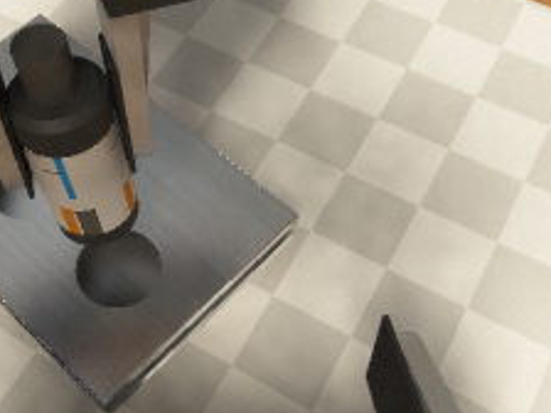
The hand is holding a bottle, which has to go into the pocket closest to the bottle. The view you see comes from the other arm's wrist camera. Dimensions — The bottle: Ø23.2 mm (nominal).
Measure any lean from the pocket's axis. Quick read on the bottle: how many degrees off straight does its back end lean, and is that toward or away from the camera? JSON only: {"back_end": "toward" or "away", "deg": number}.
{"back_end": "away", "deg": 5}
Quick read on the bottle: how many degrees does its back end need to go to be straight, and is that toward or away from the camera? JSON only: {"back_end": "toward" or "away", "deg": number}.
{"back_end": "toward", "deg": 5}
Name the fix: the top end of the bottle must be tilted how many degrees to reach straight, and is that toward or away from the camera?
5 degrees toward the camera
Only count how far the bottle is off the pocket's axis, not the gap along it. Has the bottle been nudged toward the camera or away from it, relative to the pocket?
Away from it
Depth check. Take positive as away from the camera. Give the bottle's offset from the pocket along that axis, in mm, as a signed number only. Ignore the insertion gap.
+10.2
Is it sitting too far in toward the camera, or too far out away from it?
Too far out away from it
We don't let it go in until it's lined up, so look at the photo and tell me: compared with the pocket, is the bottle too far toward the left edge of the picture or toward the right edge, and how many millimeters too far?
Toward the left edge, 1.4 mm
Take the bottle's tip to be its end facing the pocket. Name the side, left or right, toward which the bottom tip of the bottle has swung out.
right
